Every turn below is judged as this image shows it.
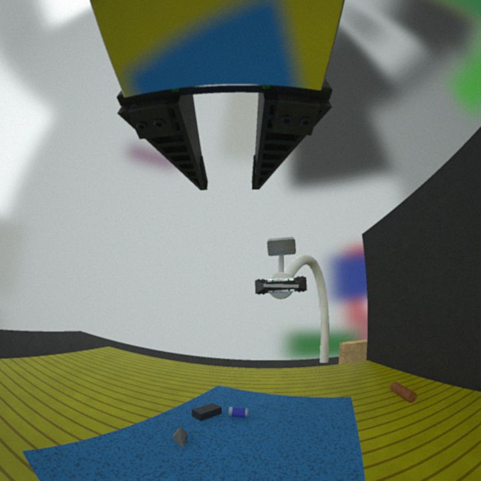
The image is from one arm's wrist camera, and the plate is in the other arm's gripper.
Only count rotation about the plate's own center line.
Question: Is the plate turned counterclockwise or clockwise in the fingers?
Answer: Clockwise
